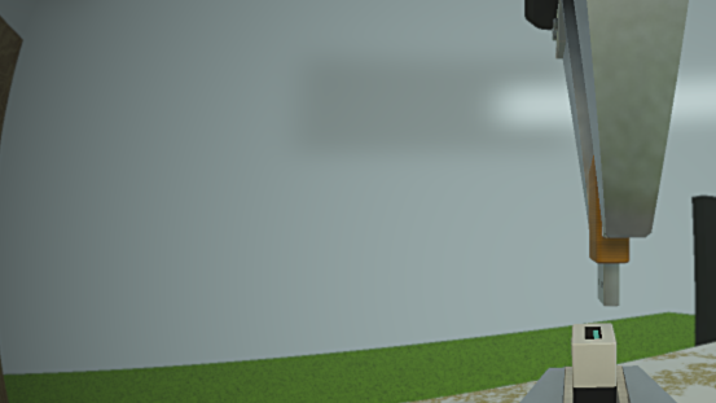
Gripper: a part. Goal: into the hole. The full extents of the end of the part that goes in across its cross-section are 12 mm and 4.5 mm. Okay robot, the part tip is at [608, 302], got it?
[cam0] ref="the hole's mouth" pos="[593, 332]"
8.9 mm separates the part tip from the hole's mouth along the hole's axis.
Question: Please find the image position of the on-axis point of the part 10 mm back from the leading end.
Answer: [608, 267]

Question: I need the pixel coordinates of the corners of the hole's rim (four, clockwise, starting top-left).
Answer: [584, 326], [600, 326], [602, 338], [584, 339]

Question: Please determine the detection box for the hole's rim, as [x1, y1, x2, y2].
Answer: [584, 326, 602, 339]

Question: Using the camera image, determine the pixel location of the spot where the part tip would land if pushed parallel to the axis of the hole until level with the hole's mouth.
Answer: [608, 332]

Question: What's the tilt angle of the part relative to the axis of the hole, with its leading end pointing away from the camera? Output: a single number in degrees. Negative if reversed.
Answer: -3.3

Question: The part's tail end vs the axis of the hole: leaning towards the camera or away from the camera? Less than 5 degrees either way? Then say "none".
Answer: none

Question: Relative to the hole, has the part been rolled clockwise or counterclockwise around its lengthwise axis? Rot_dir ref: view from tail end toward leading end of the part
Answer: Counterclockwise

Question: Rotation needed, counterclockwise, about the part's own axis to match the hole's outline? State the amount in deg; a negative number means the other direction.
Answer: -5.9

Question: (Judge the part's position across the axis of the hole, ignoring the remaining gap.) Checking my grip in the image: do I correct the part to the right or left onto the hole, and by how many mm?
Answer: Left, 4.6 mm

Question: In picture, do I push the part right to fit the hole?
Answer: No

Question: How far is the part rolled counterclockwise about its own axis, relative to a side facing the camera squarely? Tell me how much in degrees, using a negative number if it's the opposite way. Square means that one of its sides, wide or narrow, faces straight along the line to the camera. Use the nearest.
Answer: 9.4

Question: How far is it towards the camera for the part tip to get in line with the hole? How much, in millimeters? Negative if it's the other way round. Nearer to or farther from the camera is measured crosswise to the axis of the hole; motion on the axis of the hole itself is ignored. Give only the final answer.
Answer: 0.0
